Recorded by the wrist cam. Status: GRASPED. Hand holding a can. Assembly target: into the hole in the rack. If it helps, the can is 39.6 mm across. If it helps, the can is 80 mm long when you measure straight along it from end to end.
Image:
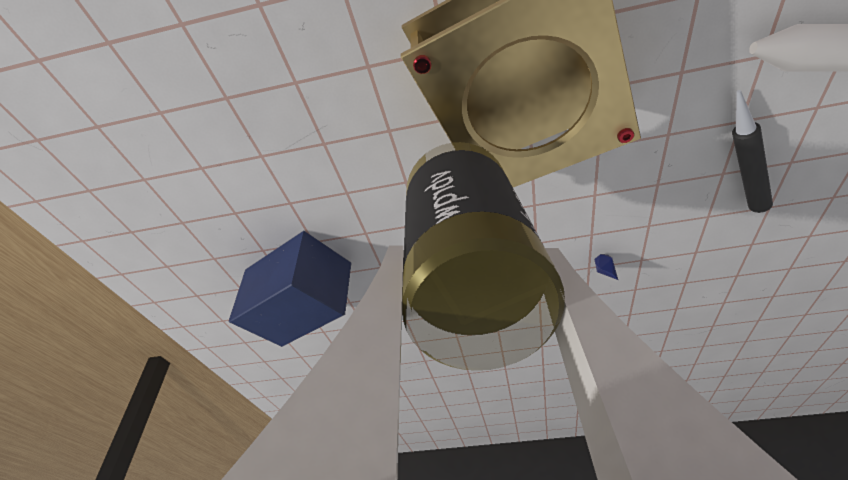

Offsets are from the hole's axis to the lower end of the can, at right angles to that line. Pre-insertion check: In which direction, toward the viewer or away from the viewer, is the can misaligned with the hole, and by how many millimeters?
Away from the viewer, 21.1 mm

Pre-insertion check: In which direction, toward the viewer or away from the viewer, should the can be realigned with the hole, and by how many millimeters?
Toward the viewer, 21.1 mm

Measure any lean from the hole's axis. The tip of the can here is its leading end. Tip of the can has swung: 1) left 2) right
1

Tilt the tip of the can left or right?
Right

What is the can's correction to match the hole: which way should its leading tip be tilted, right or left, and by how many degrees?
Right, 5 degrees

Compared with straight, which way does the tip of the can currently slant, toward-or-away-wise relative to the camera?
Away from the camera

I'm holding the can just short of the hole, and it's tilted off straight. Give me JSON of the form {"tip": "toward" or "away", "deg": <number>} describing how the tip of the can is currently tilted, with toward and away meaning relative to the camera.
{"tip": "away", "deg": 19}

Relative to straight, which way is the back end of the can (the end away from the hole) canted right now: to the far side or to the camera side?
Camera side

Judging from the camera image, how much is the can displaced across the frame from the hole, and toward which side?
33.6 mm toward the left

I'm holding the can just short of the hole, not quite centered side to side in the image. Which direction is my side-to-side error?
Leftward.

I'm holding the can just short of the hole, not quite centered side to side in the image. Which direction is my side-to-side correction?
Rightward.
